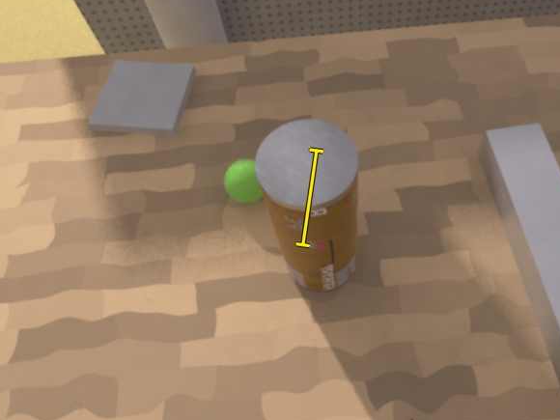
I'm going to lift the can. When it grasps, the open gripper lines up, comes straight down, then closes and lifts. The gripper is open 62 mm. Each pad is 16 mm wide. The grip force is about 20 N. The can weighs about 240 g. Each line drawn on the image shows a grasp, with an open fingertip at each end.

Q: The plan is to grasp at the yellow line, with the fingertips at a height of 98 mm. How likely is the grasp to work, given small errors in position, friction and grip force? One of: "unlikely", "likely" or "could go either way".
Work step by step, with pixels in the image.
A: Open fingertips: (303, 244) and (316, 150)
Way in: clear.
The fingers overlap it by 36 mm from their tips.
Width at the pads: 52 mm
Once gripped, the pads press on it head-on.
Weight: about 240 g
Center of mass: (315, 218), 1 mm horizontally from the middle of where it's gripped
The pads can hold that.
Answer: likely
